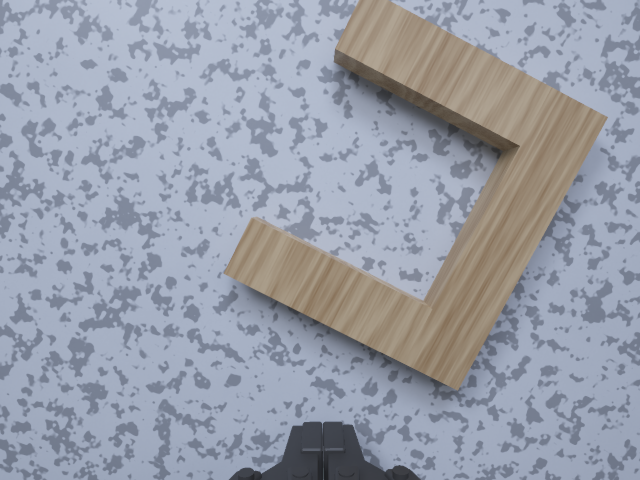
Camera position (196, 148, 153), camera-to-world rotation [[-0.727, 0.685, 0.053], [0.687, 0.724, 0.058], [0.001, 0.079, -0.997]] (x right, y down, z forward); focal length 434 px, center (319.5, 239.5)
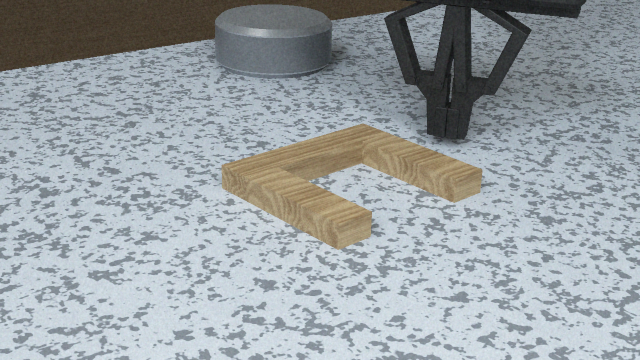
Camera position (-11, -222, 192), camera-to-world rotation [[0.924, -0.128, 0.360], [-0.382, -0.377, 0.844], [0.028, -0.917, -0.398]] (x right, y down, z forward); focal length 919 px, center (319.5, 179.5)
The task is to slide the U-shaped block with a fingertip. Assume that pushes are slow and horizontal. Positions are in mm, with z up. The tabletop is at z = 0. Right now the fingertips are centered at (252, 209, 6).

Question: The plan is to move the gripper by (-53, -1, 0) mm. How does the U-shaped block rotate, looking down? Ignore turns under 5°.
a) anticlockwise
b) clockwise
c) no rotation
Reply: a
